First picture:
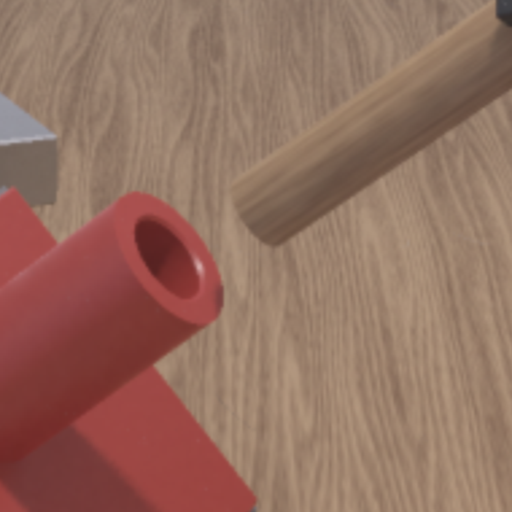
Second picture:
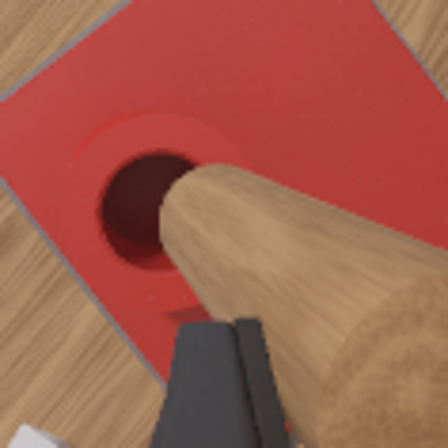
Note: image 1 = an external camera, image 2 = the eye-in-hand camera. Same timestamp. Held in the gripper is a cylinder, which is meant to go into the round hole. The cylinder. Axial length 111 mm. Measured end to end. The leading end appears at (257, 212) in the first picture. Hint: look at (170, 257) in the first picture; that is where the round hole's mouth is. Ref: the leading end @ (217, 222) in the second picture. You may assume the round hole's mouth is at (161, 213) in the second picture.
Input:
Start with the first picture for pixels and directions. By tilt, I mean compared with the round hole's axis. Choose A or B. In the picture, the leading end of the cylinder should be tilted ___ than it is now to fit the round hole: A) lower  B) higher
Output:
A

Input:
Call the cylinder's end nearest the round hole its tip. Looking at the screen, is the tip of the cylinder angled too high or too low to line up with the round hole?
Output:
Too high

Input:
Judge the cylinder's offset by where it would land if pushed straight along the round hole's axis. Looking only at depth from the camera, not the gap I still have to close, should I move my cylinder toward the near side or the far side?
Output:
Toward the near side.

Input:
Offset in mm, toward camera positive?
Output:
-7 mm

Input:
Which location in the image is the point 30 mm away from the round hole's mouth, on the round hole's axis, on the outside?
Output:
(257, 192)

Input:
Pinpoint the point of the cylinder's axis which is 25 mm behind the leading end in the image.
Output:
(333, 160)

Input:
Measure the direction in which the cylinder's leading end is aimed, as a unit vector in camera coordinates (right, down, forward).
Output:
[-0.79, 0.55, 0.27]

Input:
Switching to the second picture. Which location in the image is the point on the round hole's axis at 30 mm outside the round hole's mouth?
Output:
(174, 232)

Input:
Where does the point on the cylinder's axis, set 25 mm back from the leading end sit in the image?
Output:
(243, 243)

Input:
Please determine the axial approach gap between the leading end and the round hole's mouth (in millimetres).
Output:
24

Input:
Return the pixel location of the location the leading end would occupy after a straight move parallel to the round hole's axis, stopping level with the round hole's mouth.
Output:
(202, 209)

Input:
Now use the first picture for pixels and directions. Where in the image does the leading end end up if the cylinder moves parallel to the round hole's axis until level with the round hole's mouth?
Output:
(190, 261)

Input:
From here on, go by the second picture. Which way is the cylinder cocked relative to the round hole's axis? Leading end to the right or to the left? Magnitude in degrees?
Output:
1.8 deg left
